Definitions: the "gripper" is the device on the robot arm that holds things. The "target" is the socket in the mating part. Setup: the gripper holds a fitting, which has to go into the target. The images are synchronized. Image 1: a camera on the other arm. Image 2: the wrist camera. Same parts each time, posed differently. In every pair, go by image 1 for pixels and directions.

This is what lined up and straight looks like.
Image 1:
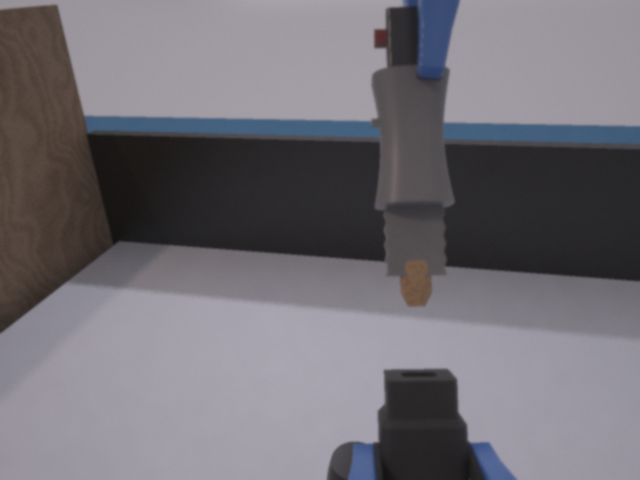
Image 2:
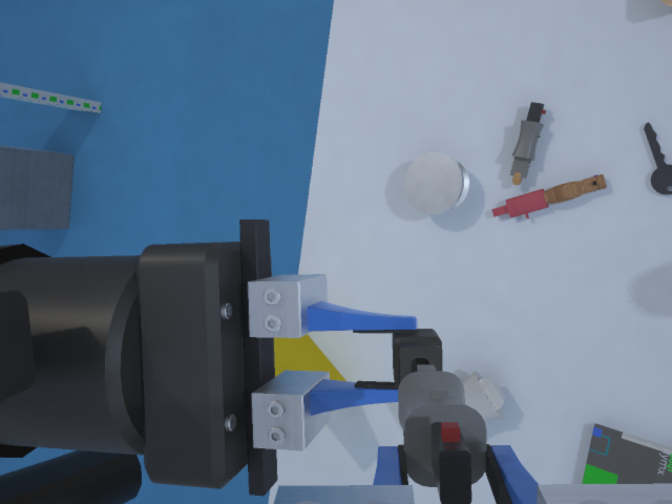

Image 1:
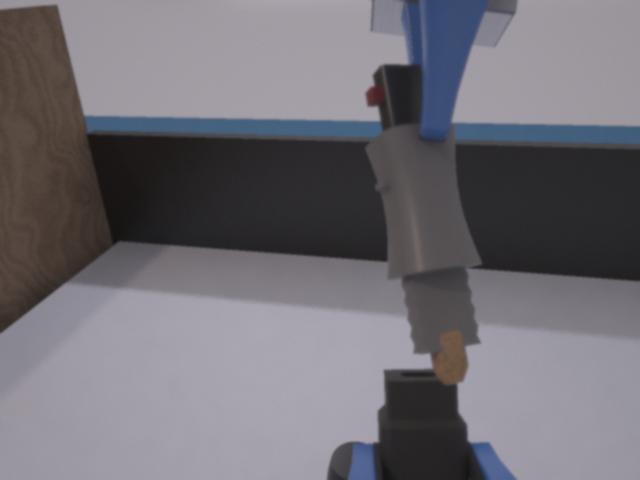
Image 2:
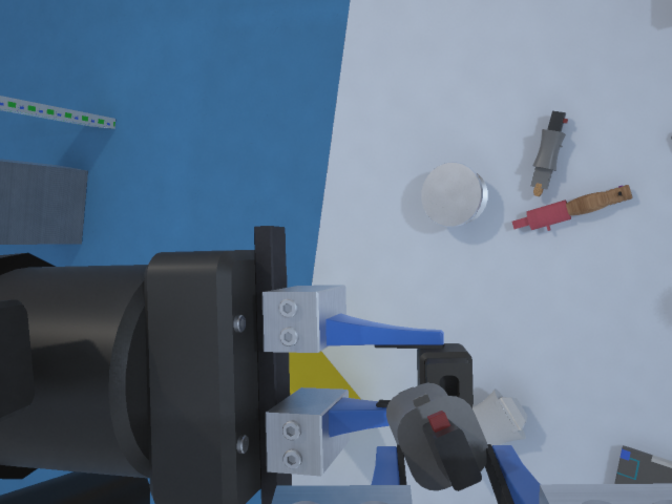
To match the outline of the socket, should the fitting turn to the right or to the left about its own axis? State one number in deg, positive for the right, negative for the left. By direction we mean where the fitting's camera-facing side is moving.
-21
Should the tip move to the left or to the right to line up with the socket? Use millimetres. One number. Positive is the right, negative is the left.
-6.3
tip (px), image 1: [453, 382]

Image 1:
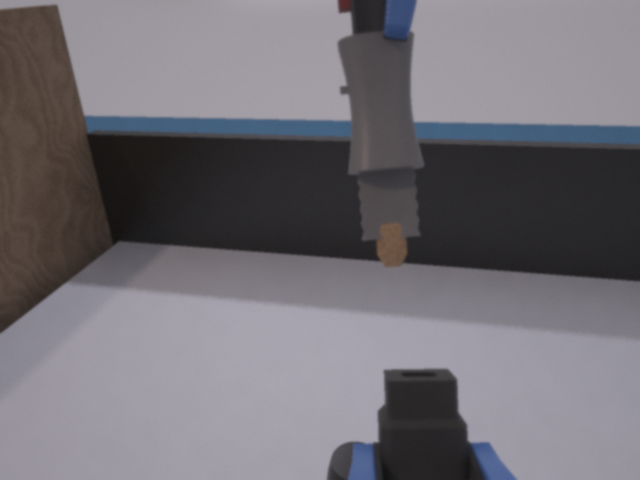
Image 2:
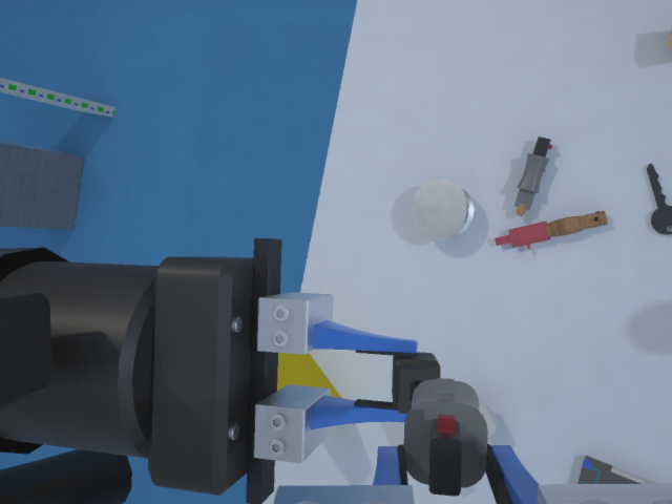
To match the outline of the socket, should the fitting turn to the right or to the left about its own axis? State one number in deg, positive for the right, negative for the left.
0
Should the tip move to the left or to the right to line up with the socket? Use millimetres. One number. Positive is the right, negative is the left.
+4.4
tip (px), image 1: [393, 266]

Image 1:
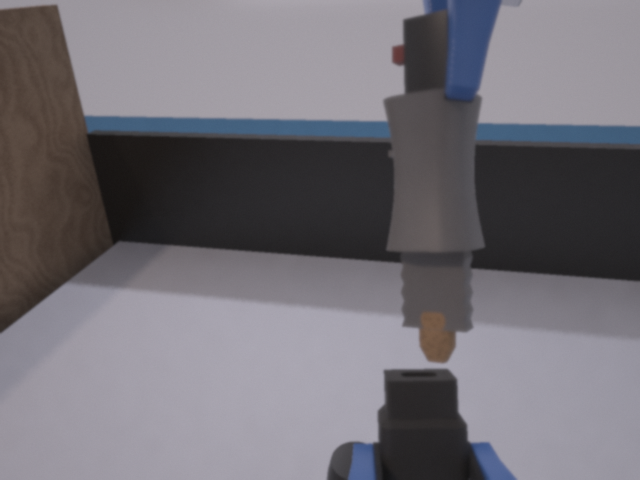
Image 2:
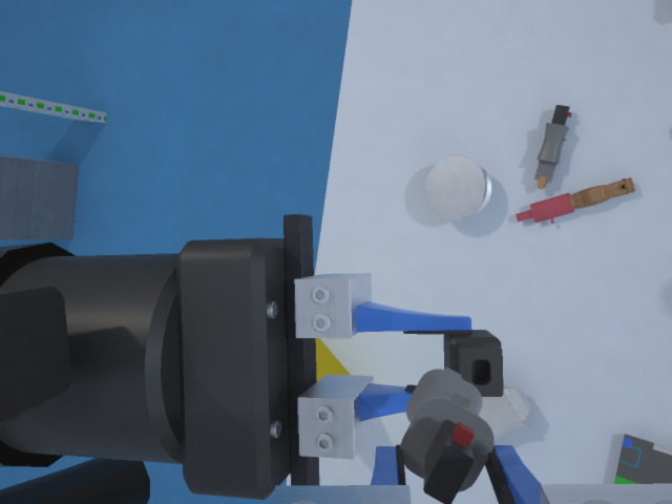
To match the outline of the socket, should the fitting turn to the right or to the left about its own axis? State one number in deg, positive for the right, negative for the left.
+29
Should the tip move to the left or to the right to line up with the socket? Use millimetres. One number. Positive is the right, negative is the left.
-3.6
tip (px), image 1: [437, 360]

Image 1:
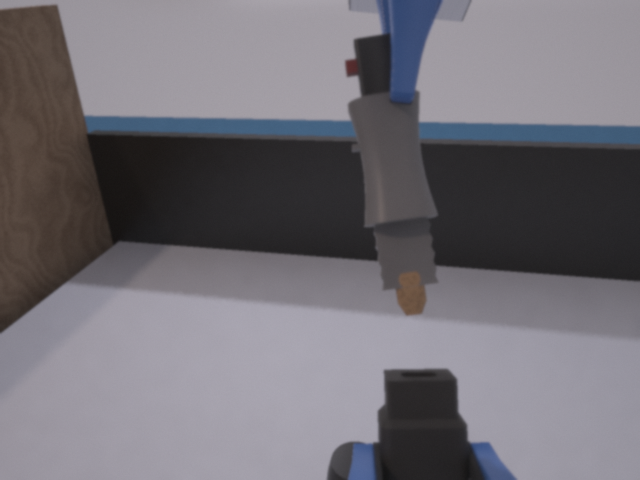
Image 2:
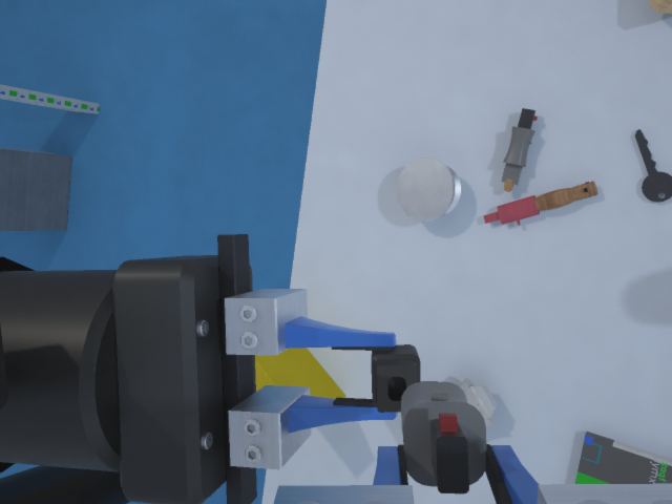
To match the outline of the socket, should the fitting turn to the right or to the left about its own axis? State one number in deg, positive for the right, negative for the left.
0
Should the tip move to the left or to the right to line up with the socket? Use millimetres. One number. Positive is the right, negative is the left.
+0.6
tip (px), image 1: [413, 314]
